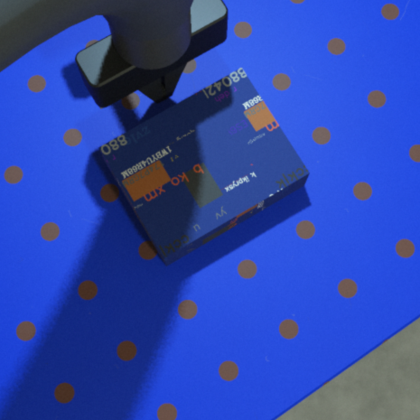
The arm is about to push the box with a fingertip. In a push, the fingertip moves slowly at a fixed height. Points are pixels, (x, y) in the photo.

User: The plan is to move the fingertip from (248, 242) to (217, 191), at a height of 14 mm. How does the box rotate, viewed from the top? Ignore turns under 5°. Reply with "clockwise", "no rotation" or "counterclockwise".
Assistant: no rotation
